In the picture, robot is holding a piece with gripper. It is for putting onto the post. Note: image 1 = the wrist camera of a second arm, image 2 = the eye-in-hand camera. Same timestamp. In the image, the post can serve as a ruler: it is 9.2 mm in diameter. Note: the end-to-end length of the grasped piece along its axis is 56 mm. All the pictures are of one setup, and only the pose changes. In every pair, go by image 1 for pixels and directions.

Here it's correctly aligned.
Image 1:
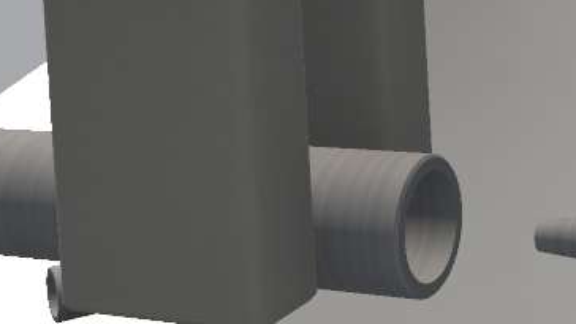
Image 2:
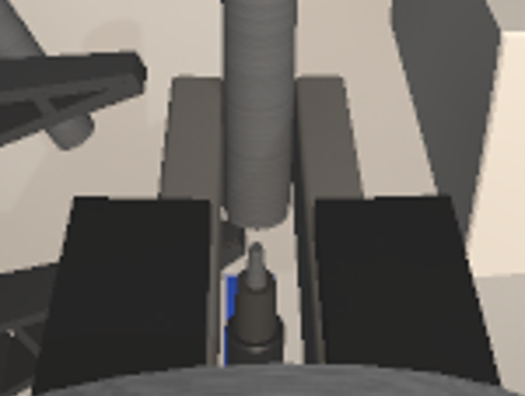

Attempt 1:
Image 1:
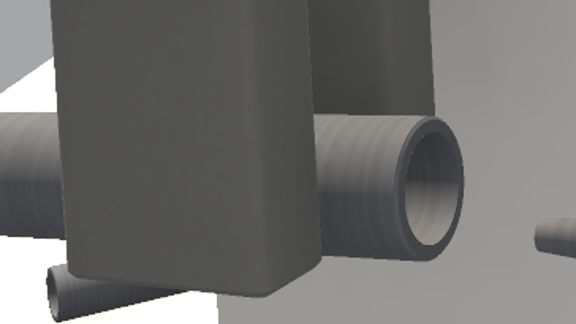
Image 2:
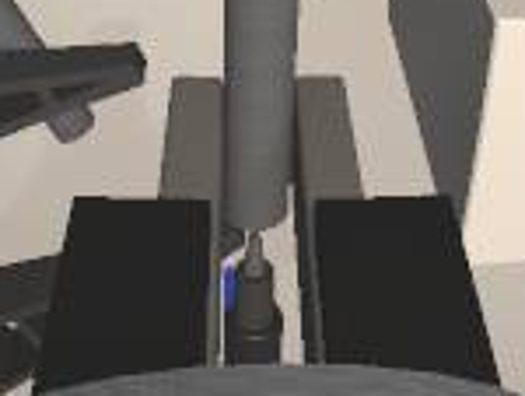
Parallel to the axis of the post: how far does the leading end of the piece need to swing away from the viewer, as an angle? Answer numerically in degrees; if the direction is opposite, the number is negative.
1.4

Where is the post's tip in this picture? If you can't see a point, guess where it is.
(540, 235)

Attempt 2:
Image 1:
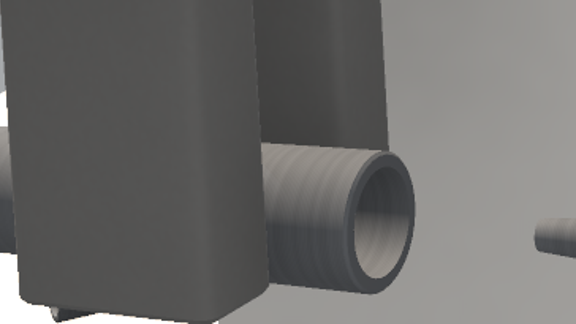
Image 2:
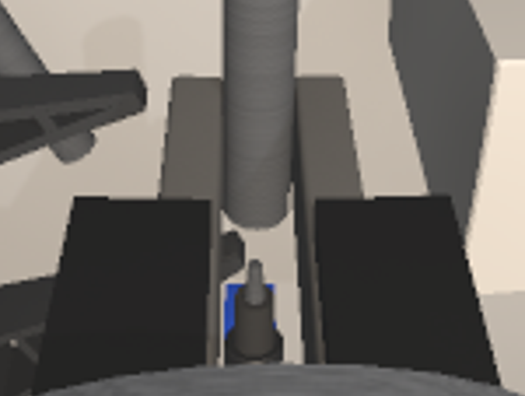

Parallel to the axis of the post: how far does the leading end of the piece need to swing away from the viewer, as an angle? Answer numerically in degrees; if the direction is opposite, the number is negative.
0.3

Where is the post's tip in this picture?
(540, 235)

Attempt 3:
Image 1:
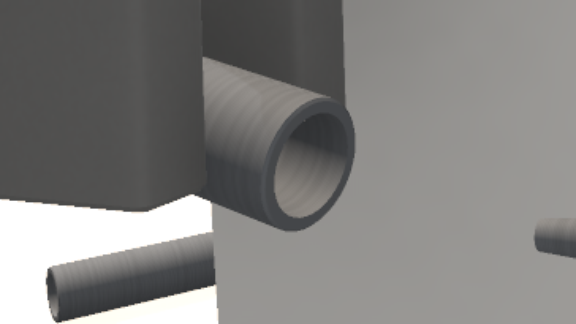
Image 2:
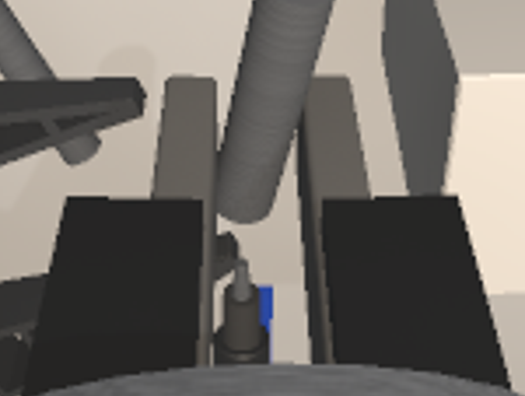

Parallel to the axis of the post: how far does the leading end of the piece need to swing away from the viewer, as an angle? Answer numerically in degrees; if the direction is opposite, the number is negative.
6.2

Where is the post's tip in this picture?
(540, 235)

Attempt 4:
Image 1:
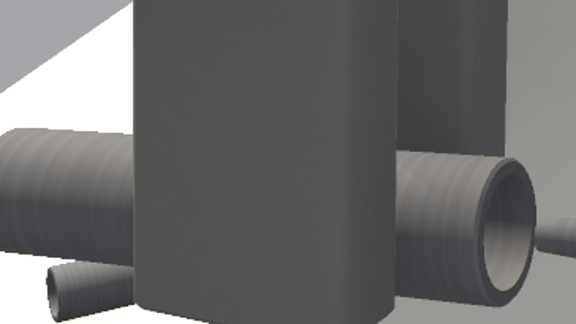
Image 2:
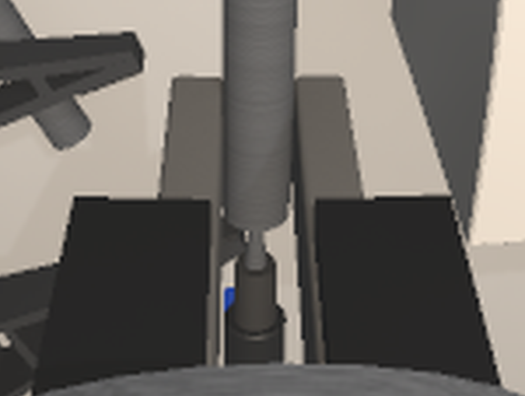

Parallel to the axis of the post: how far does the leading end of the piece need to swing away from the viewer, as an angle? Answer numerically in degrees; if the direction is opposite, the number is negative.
0.3

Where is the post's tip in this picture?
(540, 235)

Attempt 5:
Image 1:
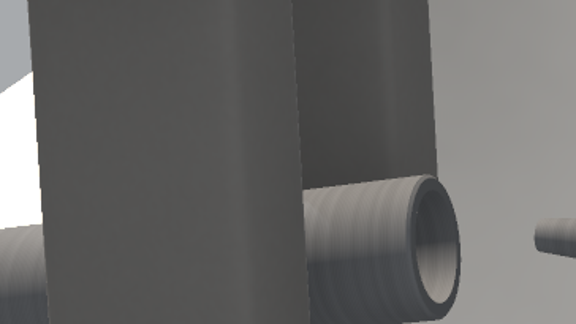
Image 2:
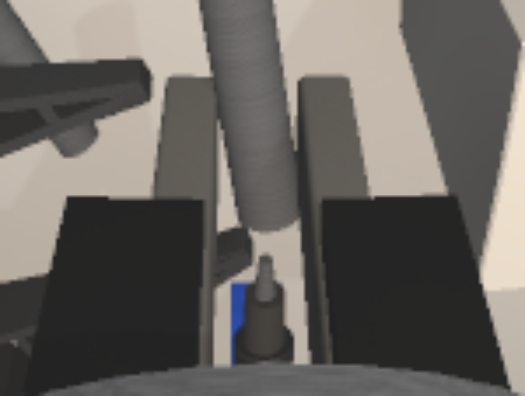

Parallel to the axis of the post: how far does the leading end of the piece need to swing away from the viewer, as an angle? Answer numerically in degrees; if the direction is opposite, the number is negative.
-5.3

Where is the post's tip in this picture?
(540, 235)
